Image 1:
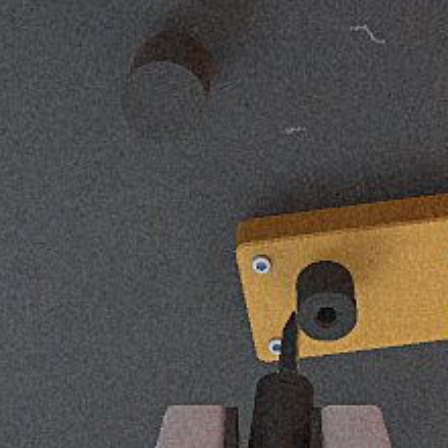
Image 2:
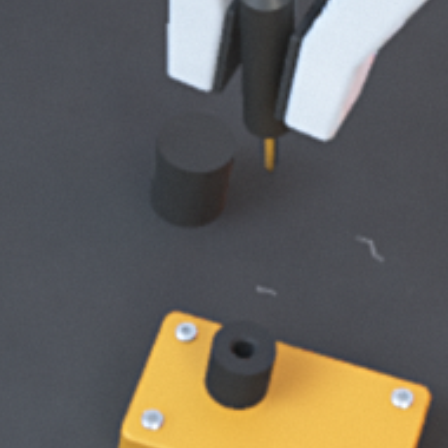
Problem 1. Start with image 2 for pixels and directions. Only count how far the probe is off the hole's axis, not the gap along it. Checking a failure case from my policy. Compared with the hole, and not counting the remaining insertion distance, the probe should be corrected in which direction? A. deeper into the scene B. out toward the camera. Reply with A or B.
B

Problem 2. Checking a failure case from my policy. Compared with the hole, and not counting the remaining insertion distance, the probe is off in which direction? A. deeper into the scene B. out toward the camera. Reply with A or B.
A

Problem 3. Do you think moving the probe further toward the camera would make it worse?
No

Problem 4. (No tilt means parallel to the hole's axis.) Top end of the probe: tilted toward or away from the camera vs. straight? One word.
toward

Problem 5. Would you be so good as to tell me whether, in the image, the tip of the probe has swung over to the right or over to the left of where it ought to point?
It has swung 7.4° over to the right.

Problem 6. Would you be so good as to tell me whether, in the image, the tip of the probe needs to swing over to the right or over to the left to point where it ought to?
It needs to swing 7.4° over to the left.
